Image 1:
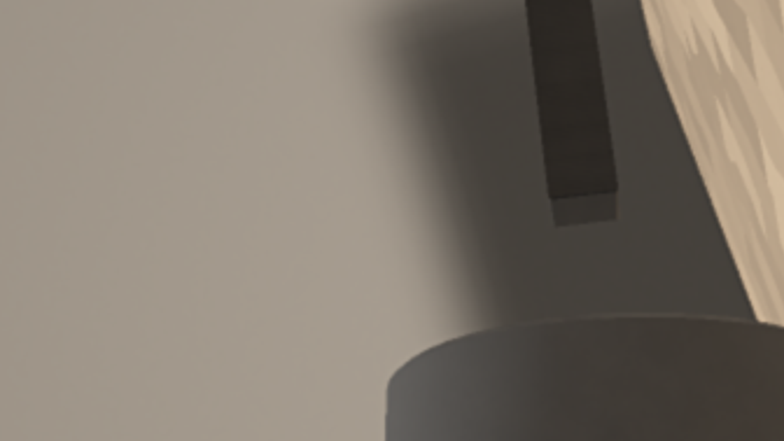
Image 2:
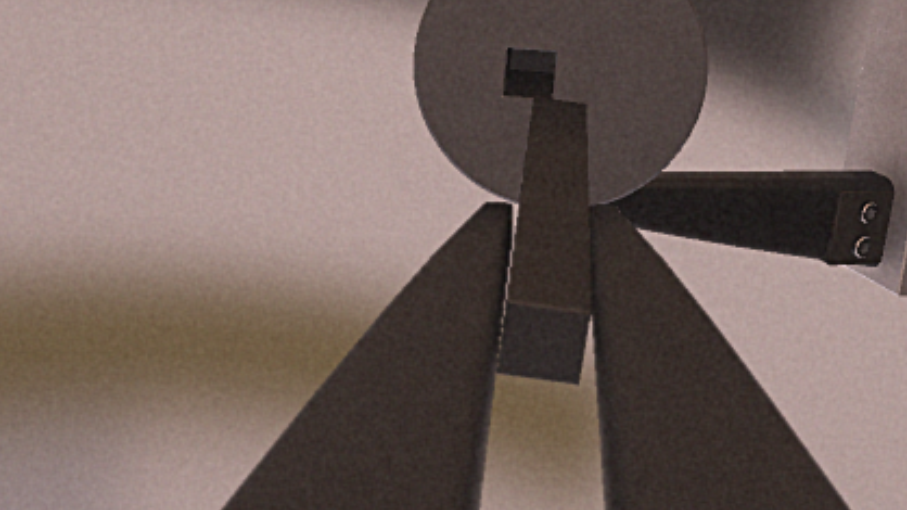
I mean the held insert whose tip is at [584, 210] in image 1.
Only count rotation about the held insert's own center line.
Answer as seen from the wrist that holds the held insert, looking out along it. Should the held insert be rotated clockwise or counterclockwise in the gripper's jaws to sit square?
Counterclockwise
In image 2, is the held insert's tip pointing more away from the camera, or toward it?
Away
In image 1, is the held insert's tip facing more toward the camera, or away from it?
Toward
